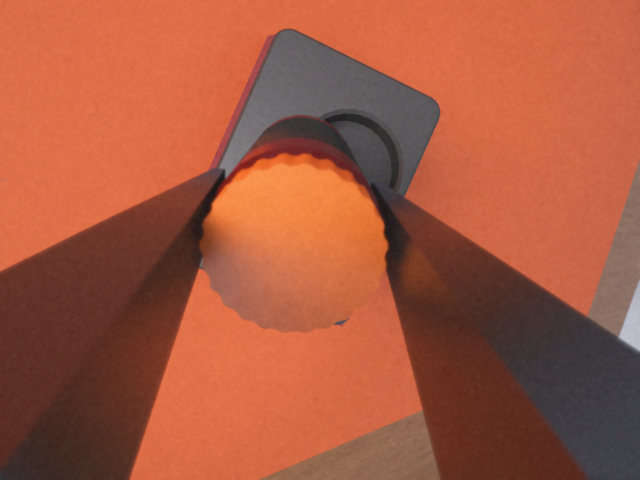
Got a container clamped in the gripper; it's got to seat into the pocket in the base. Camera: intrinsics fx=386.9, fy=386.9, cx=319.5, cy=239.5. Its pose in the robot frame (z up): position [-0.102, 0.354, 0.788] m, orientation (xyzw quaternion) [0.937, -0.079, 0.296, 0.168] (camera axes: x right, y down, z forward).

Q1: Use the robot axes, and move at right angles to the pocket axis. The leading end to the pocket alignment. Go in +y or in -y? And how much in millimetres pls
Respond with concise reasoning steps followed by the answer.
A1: Move right ≈ 25.1 mm, along [0.85, -0.07, 0.52]
Move down in the image ≈ -2.3 mm, along [-0.22, -0.95, 0.23]
y: 25.1 × -0.07 + -2.3 × -0.95 = 0.4 mm
=> +y, 0.4 mm
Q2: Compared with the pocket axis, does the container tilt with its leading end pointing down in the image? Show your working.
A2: Leading end at [301, 166]
50 mm back along its center line: [299, 195]
If it were straight, that would be at [306, 147]
The difference has a component of 47.2 px down in the image
At about 2.71 px/mm, that's 47.2 / 2.71 = 17.4 mm
Its back end leans asin(17.4 / 50) = 20° that way, so its leading end points up in the image
=> no
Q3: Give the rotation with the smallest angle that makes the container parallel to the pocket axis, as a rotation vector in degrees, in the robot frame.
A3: [-17, 4, -11]
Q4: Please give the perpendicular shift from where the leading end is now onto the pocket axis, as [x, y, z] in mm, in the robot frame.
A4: [21.9, 0.3, 12.4]
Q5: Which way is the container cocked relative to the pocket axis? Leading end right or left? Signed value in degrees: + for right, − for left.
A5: 3
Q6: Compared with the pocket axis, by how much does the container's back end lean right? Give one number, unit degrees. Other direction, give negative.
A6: -3
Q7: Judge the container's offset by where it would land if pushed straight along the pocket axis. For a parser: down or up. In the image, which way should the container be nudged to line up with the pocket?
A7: up
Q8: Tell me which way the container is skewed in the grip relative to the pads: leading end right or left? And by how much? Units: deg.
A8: right, 2°
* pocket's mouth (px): [349, 165]
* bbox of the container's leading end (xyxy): [255, 119, 347, 210]
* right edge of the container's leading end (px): [347, 167]
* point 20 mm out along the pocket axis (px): [355, 159]
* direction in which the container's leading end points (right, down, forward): [-0.02, -0.39, 0.92]
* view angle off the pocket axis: 12°
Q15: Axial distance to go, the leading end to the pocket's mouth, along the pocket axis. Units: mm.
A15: Hard to tell when looking along the axis: about 0 to 15 mm. A side view would settle it.
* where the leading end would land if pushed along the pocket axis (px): [301, 169]
